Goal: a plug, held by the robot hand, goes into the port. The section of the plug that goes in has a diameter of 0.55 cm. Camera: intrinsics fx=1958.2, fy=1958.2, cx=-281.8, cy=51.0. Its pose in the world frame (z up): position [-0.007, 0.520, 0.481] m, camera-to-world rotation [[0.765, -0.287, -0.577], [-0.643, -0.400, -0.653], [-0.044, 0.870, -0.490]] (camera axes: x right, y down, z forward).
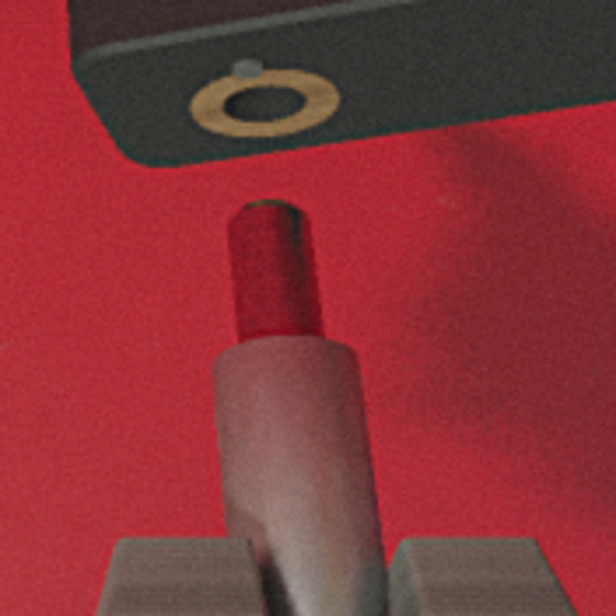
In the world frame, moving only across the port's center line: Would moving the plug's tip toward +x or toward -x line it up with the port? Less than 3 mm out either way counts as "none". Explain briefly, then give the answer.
Move to the right ≈ 0.6 mm, along [0.91, -0.41, 0.00]
Move away from the viewer ≈ 0.3 mm, along [-0.41, -0.91, 0.00]
x: 0.6 × 0.91 + 0.3 × -0.41 = 0.4 mm
Final answer: none
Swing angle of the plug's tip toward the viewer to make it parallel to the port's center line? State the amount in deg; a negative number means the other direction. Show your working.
If it were straight, the plug would be seen about 66° from end-on
It's seen about 63° from end-on
Its back end leans 66 - 63 = 3° toward the viewer, so its tip points away from the viewer
Final answer: 3
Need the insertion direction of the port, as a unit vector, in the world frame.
[0.00, 0.00, -1.00]
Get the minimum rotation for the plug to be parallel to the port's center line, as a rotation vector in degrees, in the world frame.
[2, -1, 0]
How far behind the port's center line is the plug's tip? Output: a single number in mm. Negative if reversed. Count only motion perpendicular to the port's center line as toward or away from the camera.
-0.3
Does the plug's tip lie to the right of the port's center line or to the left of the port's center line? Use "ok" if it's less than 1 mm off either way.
ok
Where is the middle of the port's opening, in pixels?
[264, 103]
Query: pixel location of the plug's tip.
[267, 212]
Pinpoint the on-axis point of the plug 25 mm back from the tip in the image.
[308, 579]
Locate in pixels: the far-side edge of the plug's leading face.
[268, 224]
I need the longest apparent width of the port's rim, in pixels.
85 px
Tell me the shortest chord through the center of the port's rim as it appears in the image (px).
38 px
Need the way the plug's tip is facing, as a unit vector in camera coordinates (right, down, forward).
[0.05, -0.85, 0.52]
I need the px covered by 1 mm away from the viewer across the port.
6.6
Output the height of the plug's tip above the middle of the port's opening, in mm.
8.4 mm
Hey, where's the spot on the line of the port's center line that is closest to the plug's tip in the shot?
[275, 213]
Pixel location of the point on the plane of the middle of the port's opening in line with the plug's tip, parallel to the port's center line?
[255, 102]
